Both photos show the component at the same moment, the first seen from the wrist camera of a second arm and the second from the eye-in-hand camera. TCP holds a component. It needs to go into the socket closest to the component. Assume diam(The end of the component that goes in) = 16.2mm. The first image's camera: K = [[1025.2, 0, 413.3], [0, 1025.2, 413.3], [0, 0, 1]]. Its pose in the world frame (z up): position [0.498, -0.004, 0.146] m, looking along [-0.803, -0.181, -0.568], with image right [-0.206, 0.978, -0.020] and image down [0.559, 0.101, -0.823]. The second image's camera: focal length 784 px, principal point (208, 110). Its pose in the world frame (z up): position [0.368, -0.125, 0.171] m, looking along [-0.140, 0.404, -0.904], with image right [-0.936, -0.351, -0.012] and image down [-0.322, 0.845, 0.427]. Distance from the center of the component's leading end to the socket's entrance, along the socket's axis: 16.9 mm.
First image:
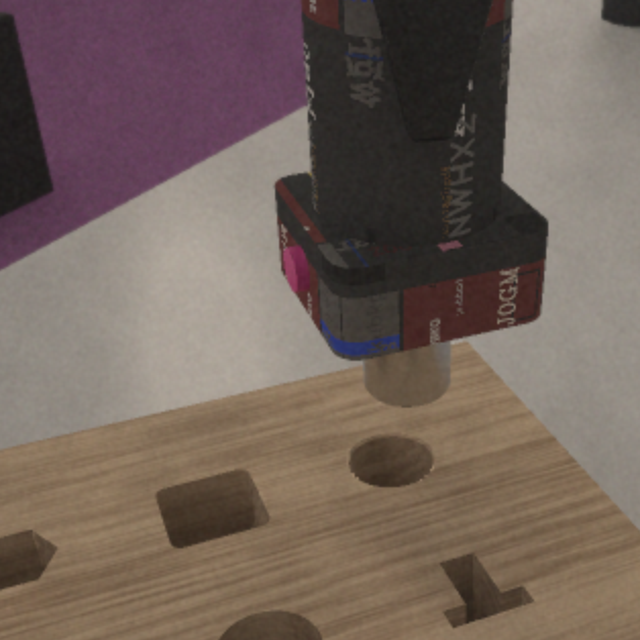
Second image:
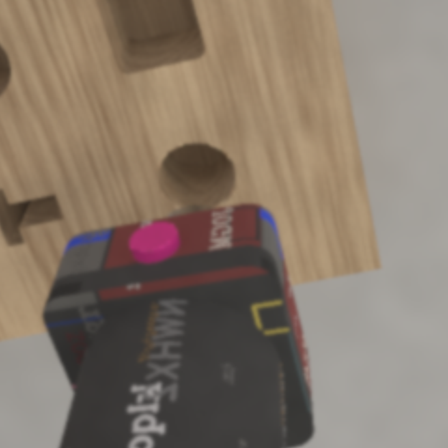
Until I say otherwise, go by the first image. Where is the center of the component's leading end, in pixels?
(407, 382)
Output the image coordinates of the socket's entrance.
(391, 459)
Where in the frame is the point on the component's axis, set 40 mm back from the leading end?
(407, 183)
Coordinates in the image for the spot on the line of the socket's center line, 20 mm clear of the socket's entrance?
(387, 372)
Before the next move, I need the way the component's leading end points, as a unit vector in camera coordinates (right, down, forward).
[0.00, 0.80, 0.60]
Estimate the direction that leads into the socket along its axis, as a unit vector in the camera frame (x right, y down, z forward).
[0.02, 0.82, 0.57]
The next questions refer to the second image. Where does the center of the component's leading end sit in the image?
(198, 237)
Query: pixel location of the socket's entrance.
(196, 178)
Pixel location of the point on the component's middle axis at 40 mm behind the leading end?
(180, 393)
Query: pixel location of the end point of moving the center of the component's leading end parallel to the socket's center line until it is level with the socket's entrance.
(199, 193)
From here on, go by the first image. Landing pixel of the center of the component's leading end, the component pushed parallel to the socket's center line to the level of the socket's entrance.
(409, 455)
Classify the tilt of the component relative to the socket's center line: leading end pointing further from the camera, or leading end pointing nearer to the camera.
Further
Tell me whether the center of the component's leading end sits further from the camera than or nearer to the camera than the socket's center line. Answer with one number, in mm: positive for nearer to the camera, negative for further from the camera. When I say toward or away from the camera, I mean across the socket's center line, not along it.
-1.2
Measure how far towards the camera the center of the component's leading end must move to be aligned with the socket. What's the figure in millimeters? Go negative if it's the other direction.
1.2
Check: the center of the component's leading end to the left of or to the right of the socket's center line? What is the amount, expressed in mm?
Right, 3.6 mm
